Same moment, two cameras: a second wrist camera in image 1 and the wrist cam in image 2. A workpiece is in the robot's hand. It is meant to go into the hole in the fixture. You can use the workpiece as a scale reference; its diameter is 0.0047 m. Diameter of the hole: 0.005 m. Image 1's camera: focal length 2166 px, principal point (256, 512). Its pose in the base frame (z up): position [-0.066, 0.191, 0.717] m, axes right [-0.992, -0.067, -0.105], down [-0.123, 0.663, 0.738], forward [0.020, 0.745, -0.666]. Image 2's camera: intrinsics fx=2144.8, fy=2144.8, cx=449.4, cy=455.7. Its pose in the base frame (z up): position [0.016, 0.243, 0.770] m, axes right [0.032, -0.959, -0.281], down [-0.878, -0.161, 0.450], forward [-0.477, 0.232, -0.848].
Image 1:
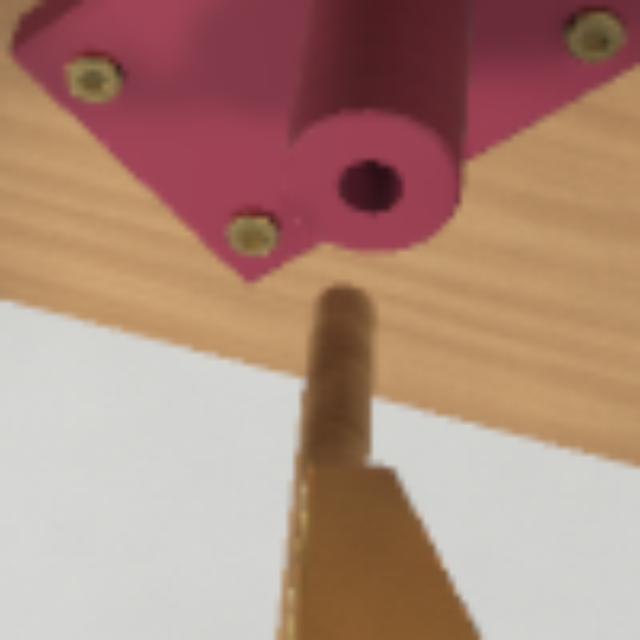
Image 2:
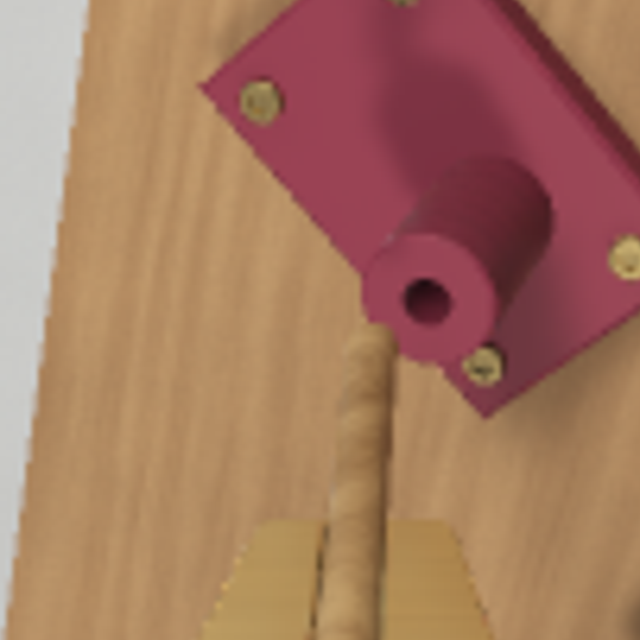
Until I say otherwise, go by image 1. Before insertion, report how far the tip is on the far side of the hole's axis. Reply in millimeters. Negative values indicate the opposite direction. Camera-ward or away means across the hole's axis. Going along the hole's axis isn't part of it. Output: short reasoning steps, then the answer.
Image 1: tip at (343, 311), hole at (370, 187)
Image 2: tip at (372, 343), hole at (427, 302)
Let g be the gap along the axis, d the offset away from image 1's camera, and s the offset to the right in image 1
s ≈ -0.9 mm
In image 1 it looks 8.9 mm out along the axis: 0.63 g + 0.77 d = 8.9
In image 2 it looks -1.7 mm across the axis (right is positive): -0.84 d + 0.54 s = -1.7
Solving: g = 12.4 mm, d = 1.4 mm
=> +1.4
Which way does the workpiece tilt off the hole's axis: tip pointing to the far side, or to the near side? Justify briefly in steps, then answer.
Tip at (343, 311)
20 mm back along its center line: (332, 454)
If it were straight, that would be at (319, 519)
The difference has a component of 58.1 px to the near side
At about 10.57 px/mm, that's 58.1 / 10.57 = 5.5 mm
Its tail end leans asin(5.5 / 20) = 16° that way, so its tip points to the far side
=> Far side
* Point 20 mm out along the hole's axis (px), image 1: (350, 374)
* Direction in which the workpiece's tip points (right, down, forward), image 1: [0.07, -0.53, 0.85]
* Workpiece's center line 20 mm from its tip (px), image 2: (363, 451)
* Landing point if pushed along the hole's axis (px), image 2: (412, 291)
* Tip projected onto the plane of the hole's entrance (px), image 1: (356, 201)
